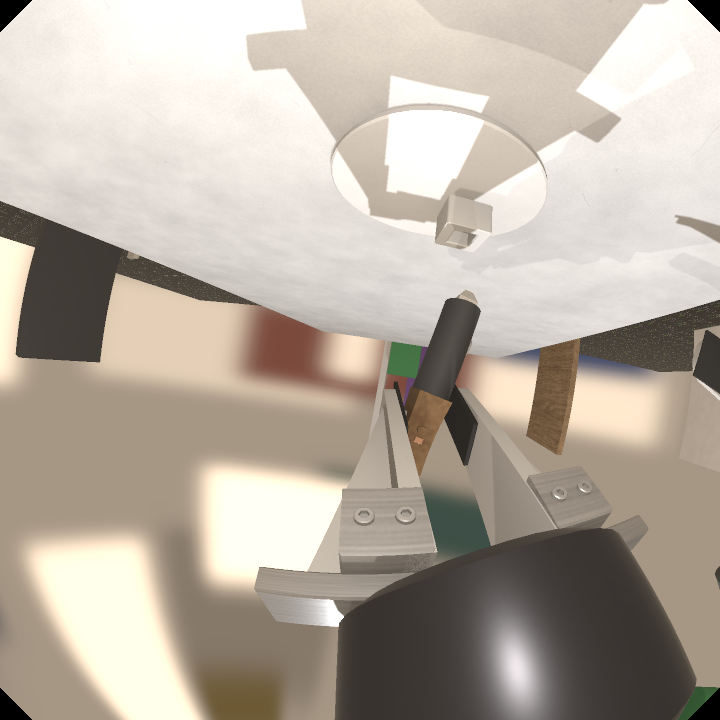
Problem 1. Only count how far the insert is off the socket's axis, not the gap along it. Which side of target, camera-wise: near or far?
Far.

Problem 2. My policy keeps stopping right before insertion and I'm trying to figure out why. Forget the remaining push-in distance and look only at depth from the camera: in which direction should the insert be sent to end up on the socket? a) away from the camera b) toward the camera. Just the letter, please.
b

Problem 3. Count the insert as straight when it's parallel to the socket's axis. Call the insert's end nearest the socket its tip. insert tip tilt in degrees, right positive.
12

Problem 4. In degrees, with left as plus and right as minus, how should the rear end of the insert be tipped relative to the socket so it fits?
-12°

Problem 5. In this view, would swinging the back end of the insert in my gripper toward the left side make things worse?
Yes

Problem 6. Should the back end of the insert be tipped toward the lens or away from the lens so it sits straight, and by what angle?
Away from the lens, 5°

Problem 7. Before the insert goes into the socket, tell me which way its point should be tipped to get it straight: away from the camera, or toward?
Toward

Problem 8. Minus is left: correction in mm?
-4.7 mm
